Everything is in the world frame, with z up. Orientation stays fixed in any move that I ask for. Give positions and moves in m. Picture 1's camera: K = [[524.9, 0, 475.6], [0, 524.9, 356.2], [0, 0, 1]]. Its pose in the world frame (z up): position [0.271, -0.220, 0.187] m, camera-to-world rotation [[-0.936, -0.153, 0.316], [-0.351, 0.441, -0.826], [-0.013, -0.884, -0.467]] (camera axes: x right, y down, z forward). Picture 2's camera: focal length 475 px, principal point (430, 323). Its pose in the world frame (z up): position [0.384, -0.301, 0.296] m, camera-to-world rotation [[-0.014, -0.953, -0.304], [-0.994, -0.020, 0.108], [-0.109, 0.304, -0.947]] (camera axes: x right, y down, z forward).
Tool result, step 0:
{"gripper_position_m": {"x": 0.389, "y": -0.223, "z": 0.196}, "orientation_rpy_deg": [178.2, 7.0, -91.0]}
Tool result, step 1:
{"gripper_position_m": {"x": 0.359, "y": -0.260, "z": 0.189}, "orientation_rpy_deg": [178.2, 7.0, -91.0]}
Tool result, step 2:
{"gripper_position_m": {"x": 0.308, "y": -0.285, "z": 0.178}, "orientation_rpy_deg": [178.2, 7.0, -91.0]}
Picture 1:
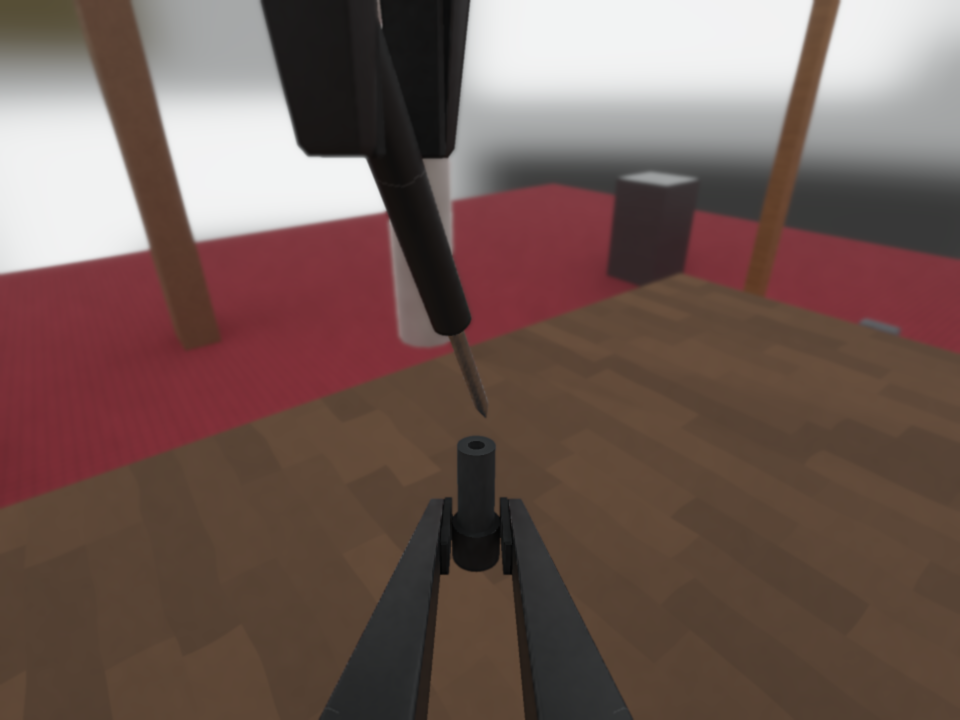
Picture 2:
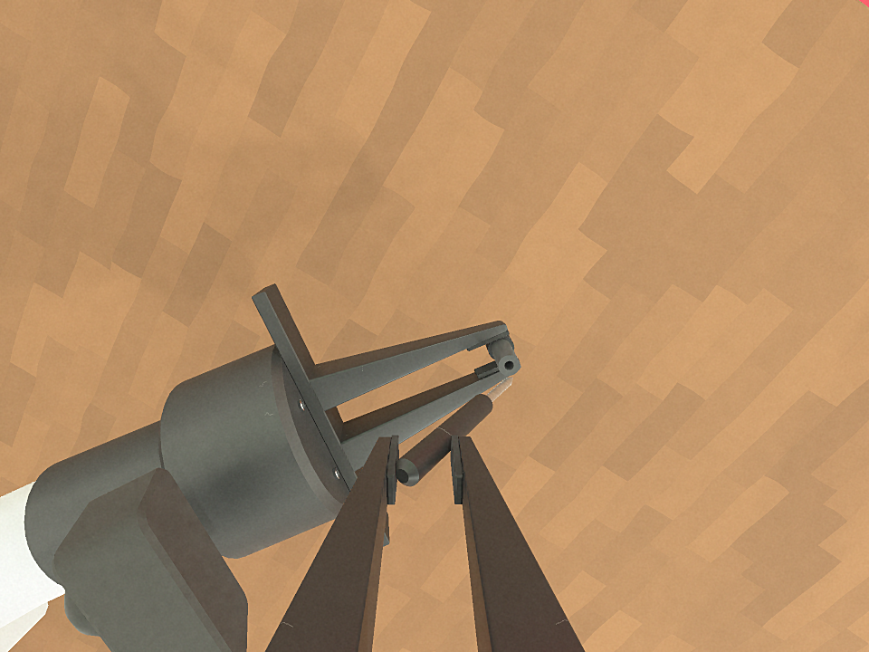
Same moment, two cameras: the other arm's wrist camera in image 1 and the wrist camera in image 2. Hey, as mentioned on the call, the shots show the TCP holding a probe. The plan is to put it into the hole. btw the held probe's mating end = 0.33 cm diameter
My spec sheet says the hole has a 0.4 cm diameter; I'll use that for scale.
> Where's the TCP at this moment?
{"x": 0.308, "y": -0.285, "z": 0.178}
